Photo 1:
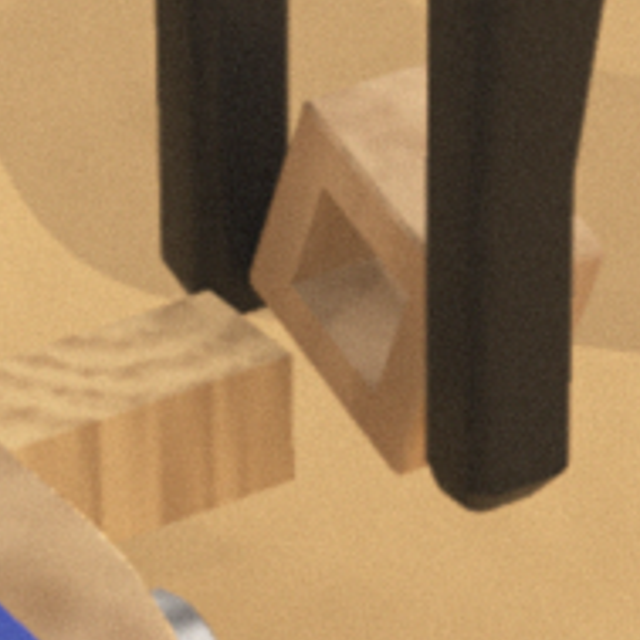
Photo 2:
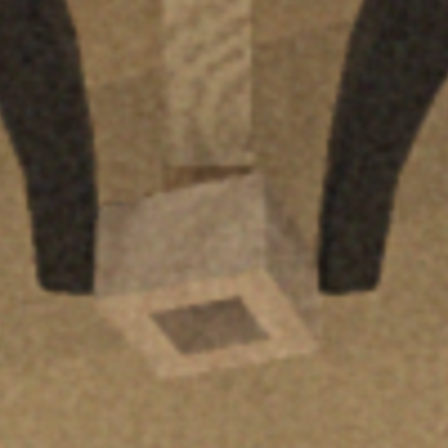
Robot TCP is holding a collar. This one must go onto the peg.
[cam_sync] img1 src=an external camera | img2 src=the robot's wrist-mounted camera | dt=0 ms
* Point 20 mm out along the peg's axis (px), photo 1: (574, 274)
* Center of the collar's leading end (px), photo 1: (348, 289)
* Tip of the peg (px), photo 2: (207, 190)
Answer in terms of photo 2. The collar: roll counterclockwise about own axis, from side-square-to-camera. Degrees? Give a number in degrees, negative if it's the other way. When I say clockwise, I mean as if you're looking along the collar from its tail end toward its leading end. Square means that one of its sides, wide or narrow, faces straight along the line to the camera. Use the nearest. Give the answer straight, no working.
21
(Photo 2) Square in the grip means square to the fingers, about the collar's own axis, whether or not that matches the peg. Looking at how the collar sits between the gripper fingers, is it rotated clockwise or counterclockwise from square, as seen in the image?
Counterclockwise
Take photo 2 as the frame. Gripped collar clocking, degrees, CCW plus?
+22°
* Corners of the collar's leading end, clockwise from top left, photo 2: (93, 205), (263, 168), (320, 257), (160, 288)
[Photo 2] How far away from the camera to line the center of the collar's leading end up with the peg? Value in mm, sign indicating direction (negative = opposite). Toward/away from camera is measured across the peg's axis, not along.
3.5
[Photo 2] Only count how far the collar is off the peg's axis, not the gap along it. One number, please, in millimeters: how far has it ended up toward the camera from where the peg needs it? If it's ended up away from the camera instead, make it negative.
+3.5 mm
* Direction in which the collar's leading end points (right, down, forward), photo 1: [-0.91, 0.24, -0.35]
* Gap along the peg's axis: 6.0 mm
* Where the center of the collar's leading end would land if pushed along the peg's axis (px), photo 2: (209, 166)
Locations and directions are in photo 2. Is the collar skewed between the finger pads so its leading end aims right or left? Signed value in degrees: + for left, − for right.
0
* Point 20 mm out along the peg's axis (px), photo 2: (208, 407)
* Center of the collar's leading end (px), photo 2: (209, 231)
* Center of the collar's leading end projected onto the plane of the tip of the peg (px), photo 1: (248, 323)
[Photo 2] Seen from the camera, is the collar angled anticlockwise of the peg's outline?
Yes
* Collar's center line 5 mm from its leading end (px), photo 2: (209, 286)
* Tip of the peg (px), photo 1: (251, 384)
